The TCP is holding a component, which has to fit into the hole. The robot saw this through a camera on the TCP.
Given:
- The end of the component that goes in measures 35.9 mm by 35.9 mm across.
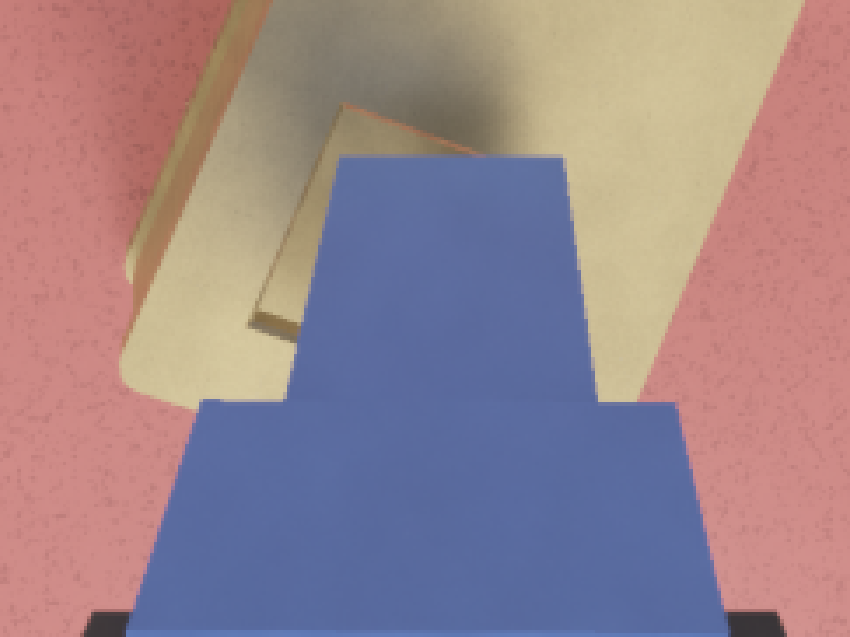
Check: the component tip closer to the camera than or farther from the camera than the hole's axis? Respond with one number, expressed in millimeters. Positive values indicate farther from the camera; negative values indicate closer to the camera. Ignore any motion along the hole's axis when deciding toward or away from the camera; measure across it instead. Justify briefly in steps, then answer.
Tip at (451, 266), hole at (403, 253)
Gap along the axis ≈ 13.6 mm
Pushed straight in, it lands at (438, 231)
Its miss has a component of 7.0 px closer to the camera
Scale that way ≈ 5.73 px/mm
Offset = 7.0 / 5.73 = 1.2 mm
Final answer: -1.2

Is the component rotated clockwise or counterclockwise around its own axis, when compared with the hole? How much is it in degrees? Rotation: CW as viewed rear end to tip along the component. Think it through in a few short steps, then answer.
Across its tip, its midline runs from (339, 265) to (563, 266)
Matched to the hole, that would run from (349, 221) to (554, 310)
So it's rolled about 23° counterclockwise
Final answer: 23 degrees counterclockwise

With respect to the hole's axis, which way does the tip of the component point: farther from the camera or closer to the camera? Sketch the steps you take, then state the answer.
Tip at (451, 266)
50 mm back along its center line: (445, 424)
If it were straight, that would be at (513, 428)
The difference has a component of 27.1 px closer to the camera
At about 7.22 px/mm, that's 27.1 / 7.22 = 3.8 mm
Its rear end leans asin(3.8 / 50) = 4° that way, so its tip points farther from the camera
Final answer: farther

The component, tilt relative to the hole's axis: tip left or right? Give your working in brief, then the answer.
Tip at (451, 266)
50 mm back along its center line: (445, 424)
If it were straight, that would be at (513, 428)
The difference has a component of 62.9 px left
At about 7.69 px/mm, that's 62.9 / 7.69 = 8.2 mm
Its rear end leans asin(8.2 / 50) = 9° that way, so its tip points right
Final answer: right

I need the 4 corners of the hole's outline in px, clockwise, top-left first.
(344, 108), (550, 185), (462, 394), (253, 322)

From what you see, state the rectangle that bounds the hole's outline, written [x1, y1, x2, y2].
[253, 108, 550, 394]

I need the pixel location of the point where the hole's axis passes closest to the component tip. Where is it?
(415, 289)
